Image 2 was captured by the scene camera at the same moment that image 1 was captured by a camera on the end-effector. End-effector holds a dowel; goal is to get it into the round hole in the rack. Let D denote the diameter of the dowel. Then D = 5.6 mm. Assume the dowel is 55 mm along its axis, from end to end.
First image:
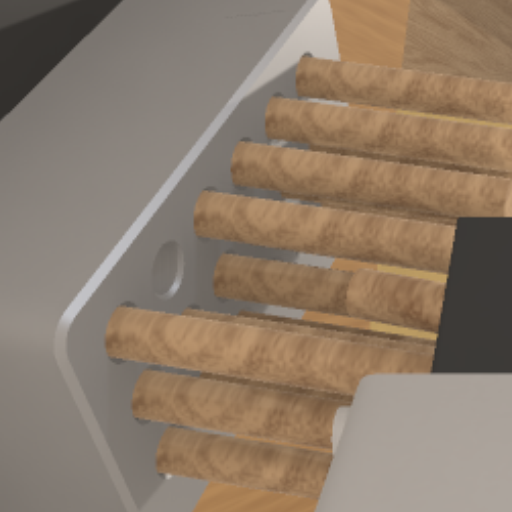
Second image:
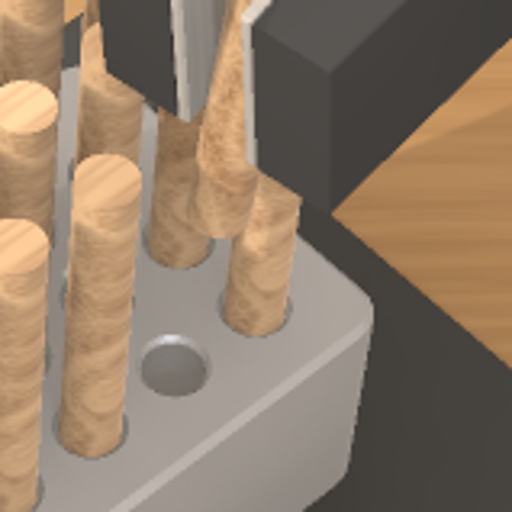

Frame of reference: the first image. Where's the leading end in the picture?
[357, 292]
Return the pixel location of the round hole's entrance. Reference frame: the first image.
[168, 270]
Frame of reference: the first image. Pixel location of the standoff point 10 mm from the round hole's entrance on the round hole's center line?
[251, 282]
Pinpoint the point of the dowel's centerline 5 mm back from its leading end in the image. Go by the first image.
[400, 300]
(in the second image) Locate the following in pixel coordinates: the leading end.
[218, 212]
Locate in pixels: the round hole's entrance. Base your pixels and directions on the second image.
[173, 365]
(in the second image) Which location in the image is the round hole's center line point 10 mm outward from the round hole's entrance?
[180, 299]
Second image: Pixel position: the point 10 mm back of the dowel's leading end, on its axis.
[234, 134]
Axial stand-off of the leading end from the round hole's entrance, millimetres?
23.4 mm
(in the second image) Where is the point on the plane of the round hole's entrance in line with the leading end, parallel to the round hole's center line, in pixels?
[200, 374]
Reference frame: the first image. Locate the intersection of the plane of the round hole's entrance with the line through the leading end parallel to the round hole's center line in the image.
[158, 262]
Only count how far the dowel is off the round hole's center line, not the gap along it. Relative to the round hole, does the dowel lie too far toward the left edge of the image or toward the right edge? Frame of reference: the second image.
It lies too far toward the right edge.
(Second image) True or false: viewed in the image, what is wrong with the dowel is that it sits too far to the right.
True
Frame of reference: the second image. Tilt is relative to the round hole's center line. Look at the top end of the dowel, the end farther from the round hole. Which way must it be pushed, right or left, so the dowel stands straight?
Left
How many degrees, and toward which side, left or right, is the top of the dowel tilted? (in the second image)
4 degrees, right
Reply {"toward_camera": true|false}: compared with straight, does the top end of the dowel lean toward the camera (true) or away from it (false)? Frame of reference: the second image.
{"toward_camera": false}
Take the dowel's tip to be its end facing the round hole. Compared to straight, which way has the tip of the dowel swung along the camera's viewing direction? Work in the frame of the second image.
Toward the camera
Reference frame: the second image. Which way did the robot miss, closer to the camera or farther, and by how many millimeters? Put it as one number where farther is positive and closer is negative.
-0.6 mm
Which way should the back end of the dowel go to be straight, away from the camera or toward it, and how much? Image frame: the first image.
Away from the camera, 4 degrees.
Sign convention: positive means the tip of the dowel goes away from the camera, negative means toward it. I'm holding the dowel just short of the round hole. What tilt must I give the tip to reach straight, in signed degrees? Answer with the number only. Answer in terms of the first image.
-4
